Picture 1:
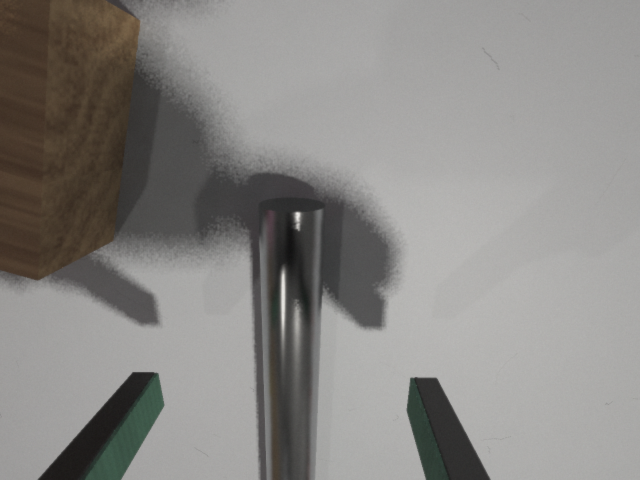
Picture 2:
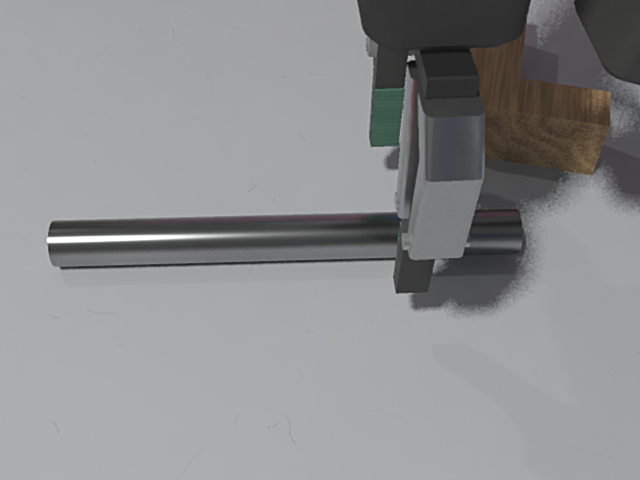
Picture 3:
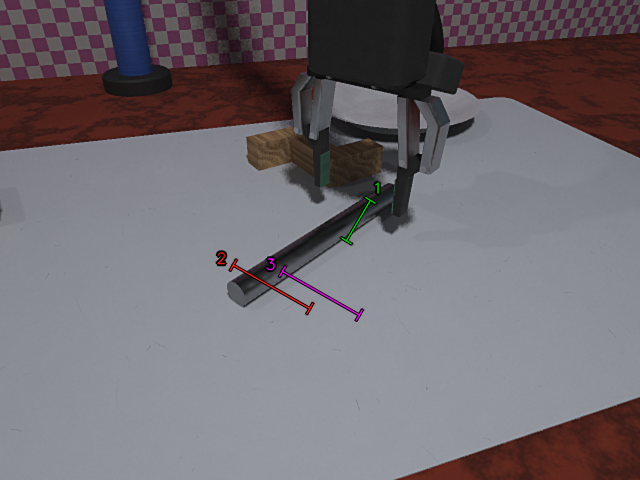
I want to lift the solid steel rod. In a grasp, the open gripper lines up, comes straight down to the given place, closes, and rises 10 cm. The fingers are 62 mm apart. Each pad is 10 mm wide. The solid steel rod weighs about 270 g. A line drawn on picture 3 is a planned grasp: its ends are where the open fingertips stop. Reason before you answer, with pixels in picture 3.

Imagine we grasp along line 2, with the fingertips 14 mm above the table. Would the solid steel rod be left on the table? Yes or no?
Open fingertips: [233, 265] and [309, 308]
Way in: clear.
The fingers overlap it by 3 mm from their tips.
They only catch its edge, so the first finger pushes it aside.
Answer: Yes
